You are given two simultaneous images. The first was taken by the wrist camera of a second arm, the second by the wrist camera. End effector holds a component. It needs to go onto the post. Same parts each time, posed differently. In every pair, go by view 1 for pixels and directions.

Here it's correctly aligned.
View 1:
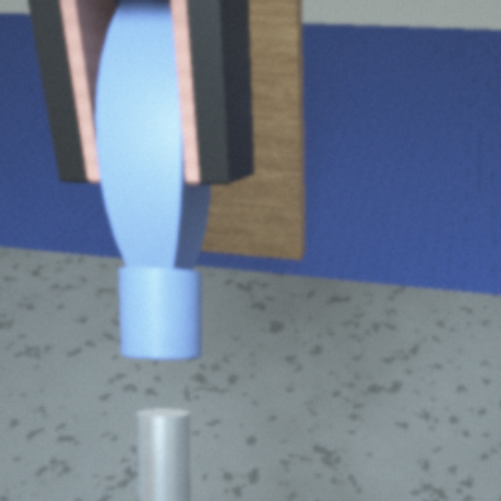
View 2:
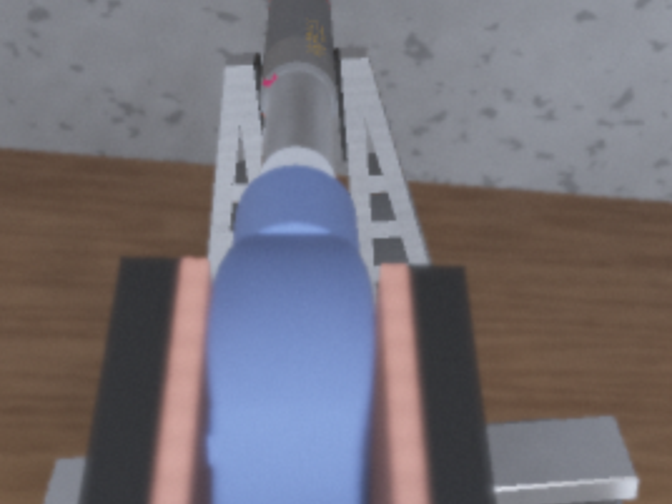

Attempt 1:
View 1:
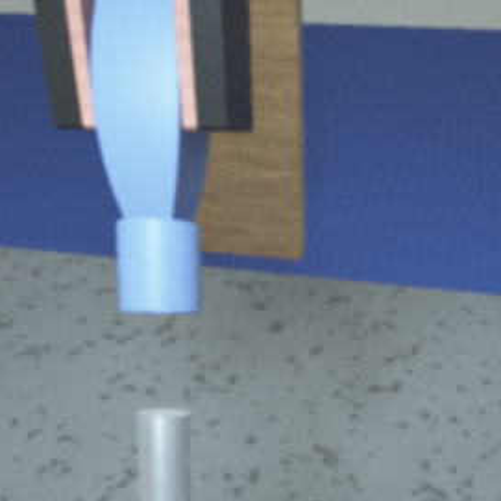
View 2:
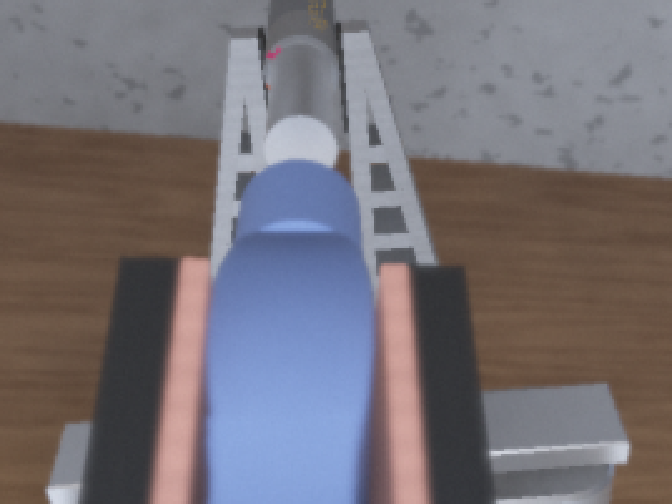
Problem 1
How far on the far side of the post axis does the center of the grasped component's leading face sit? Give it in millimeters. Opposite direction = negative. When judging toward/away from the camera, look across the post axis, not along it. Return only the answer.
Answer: 0.0

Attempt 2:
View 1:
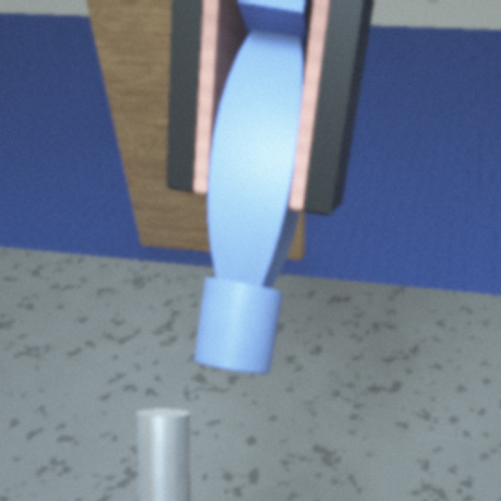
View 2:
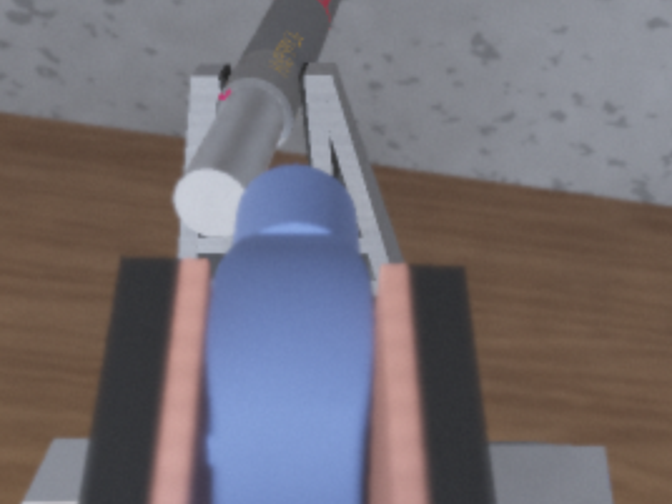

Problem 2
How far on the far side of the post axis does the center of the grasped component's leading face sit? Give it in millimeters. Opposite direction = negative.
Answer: 0.2
